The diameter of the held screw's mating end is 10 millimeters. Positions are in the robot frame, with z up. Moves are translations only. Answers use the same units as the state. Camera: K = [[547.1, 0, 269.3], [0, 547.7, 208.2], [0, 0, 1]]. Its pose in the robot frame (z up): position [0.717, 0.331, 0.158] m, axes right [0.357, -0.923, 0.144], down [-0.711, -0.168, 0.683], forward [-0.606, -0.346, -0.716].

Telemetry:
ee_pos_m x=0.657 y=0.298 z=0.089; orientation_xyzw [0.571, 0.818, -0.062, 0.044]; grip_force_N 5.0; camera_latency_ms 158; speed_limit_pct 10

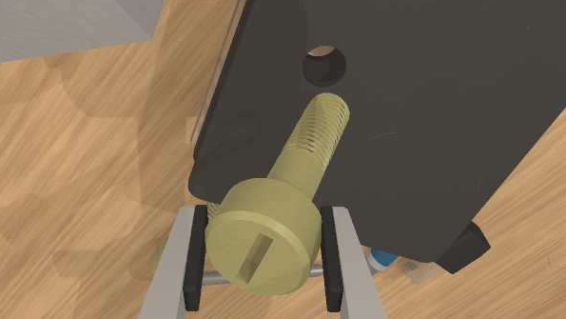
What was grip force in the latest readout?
5.0 N

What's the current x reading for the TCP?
0.657 m

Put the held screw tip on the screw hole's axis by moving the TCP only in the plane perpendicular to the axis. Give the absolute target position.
x=0.659 y=0.299 z=0.089
